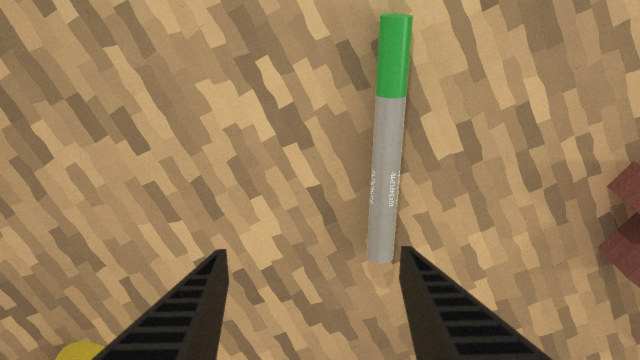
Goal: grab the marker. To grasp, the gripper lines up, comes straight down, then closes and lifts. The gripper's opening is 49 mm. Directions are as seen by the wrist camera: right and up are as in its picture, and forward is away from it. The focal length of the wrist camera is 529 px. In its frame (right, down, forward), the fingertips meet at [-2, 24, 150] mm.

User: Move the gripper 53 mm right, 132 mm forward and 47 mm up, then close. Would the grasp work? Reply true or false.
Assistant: false

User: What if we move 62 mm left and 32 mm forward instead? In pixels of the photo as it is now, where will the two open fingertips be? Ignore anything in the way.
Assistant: [63, 250] and [206, 248]

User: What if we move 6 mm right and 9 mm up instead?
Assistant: [248, 233] and [420, 230]

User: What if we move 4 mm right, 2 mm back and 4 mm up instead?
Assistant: [239, 251] and [414, 248]

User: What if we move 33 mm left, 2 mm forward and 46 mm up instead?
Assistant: [115, 105] and [286, 103]

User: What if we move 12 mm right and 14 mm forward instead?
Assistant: [272, 258] and [429, 255]

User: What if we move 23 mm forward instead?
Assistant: [240, 254] and [389, 251]

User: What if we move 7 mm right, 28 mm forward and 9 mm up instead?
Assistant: [263, 225] and [408, 222]
